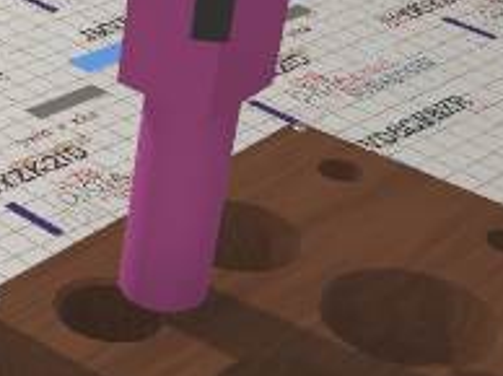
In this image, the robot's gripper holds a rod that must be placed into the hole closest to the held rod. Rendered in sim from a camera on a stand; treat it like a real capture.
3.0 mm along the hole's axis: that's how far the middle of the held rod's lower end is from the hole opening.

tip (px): (162, 284)
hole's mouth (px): (111, 308)
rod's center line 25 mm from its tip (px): (172, 223)
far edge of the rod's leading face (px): (166, 258)
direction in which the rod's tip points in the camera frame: [-0.01, 0.77, 0.63]
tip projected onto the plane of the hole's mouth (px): (161, 292)
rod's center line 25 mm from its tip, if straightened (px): (172, 219)

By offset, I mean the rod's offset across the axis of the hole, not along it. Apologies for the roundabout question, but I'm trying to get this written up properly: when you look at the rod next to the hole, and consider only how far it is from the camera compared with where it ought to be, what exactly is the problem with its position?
It's too far from the camera

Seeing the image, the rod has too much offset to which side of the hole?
The right

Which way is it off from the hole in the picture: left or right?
Right

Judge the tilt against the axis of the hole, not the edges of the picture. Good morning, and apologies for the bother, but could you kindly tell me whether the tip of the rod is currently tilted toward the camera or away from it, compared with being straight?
Away
